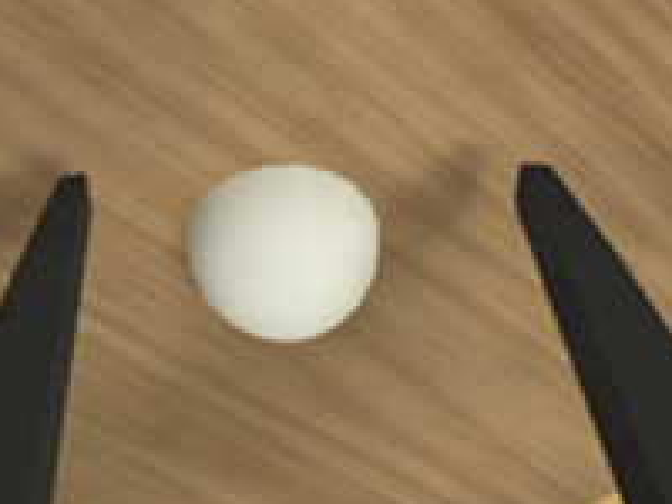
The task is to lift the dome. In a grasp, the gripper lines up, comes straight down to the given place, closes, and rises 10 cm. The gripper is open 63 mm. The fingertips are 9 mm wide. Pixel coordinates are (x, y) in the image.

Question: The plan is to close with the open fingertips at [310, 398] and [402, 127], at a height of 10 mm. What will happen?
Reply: It slips out of the fingers as they lift.
